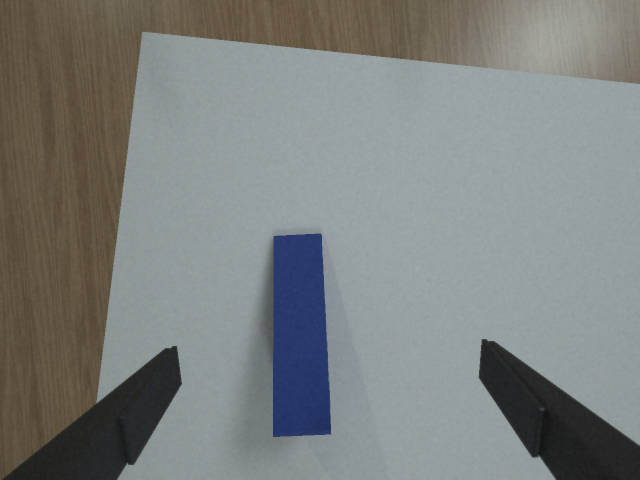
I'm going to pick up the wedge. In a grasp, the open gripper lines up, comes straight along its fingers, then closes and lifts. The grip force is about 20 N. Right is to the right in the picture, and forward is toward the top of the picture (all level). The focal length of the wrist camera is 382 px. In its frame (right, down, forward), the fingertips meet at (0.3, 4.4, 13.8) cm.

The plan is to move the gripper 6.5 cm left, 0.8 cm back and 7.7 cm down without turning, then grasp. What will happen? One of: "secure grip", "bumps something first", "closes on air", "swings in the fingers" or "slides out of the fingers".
bumps something first

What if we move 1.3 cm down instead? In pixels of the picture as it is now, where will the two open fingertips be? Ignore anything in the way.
(192, 354) and (466, 348)

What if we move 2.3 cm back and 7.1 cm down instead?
(229, 367) and (427, 363)
